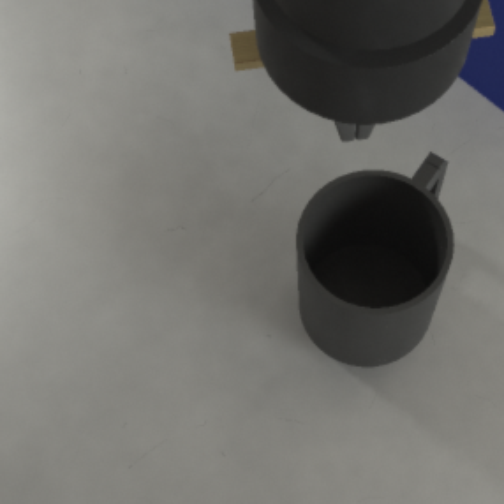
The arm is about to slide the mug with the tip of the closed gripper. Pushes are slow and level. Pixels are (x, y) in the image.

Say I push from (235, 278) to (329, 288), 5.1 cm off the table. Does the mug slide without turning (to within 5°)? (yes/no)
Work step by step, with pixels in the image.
In the image, it goes mostly right.
The center of mass is at (374, 270). Projected to the push's height, it's at (375, 264).
The push's line passes below the center of mass.
Pushing right, below the center of mass, turns it counterclockwise.
Answer: no
